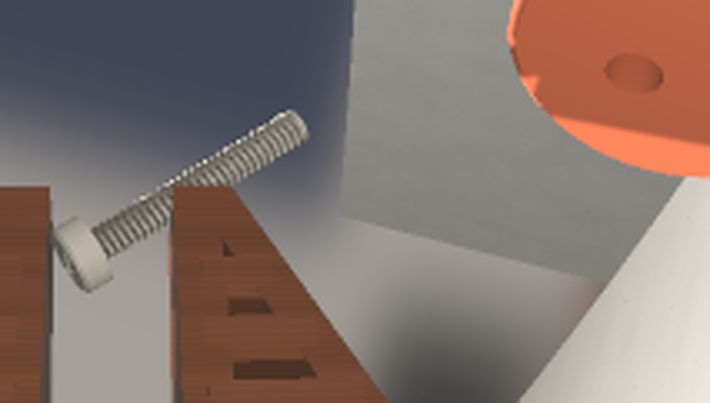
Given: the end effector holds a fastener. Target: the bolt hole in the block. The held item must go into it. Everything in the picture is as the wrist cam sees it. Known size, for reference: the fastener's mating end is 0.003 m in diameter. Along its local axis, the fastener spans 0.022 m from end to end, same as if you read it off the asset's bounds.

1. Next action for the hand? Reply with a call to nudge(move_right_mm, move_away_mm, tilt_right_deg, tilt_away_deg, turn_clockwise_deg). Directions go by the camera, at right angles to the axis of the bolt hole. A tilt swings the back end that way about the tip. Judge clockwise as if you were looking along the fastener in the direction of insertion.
nudge(23.5, -15.0, 33, -3, 0)
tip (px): (297, 124)
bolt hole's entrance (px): (634, 74)
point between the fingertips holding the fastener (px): (111, 214)
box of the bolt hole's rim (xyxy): [605, 53, 663, 93]
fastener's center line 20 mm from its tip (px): (89, 250)
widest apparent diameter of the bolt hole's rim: 59 px
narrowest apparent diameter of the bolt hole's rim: 39 px
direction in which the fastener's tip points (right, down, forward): [0.85, -0.47, 0.26]
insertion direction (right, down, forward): [0.42, -0.73, 0.55]
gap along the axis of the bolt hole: 3.5 mm
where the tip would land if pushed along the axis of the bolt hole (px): (311, 92)
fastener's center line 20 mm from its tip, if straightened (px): (206, 332)
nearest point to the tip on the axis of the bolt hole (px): (626, 111)
